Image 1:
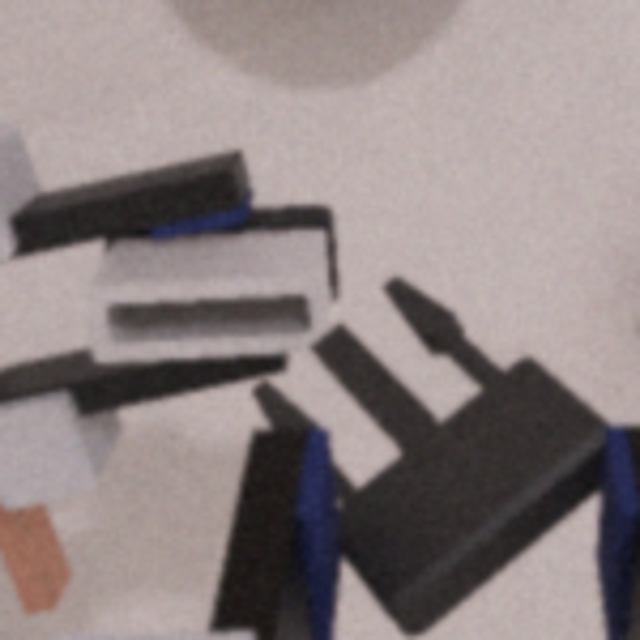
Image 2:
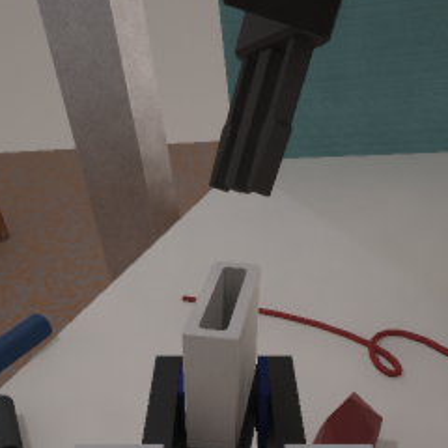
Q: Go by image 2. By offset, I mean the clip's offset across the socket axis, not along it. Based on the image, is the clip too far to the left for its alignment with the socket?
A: No

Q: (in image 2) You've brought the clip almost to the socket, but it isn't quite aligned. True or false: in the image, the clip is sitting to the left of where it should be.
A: False

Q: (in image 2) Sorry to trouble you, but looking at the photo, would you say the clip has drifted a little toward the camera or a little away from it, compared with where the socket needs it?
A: away

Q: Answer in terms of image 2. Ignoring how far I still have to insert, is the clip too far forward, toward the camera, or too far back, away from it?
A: It's too far back.

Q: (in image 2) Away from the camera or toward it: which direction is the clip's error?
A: Away from the camera.

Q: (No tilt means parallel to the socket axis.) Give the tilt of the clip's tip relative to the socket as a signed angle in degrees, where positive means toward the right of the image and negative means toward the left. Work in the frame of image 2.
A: -16°

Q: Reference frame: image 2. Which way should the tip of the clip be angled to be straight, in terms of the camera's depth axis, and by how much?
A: Away from the camera, 22°

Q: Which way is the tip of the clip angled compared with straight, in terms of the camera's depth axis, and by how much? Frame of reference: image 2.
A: Toward the camera, 22°
